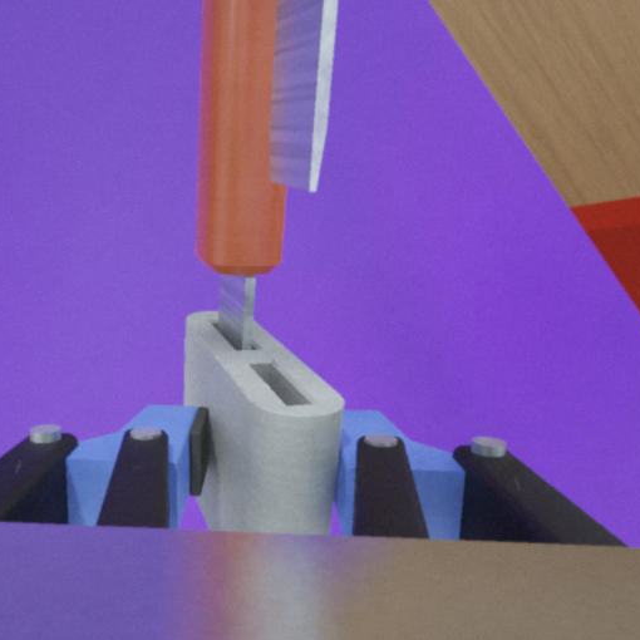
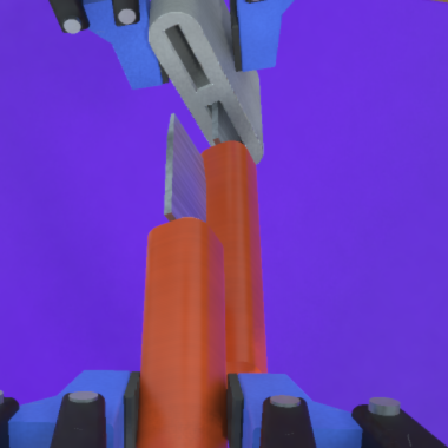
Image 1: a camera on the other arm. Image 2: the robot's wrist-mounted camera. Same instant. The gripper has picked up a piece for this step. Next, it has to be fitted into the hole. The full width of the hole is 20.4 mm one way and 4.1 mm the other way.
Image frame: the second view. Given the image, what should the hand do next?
It's lined up and straight, so slide it straight in.
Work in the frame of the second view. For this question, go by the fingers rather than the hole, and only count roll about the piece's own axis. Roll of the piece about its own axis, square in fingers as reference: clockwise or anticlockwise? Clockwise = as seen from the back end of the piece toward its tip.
Anticlockwise
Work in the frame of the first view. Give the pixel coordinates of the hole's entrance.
(278, 380)
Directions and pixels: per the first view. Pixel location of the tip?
(291, 186)
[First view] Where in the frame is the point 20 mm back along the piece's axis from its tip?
(302, 33)
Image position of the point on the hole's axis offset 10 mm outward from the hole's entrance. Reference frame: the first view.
(283, 319)
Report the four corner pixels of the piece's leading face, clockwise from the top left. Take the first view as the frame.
(270, 181), (276, 182), (315, 191), (309, 191)
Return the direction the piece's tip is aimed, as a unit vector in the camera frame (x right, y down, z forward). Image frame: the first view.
[-0.03, 0.94, 0.34]
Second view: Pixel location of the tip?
(187, 137)
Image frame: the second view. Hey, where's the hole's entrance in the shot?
(188, 59)
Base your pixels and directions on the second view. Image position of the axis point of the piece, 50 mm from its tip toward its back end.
(185, 303)
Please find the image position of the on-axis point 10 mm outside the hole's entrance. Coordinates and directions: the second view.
(187, 84)
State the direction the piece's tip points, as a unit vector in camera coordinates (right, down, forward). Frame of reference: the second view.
[0.04, -0.87, 0.48]
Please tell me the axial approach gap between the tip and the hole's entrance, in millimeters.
30.0 mm
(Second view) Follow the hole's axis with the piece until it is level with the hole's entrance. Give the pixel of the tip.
(189, 59)
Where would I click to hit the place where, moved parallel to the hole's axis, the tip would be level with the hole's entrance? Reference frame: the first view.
(277, 380)
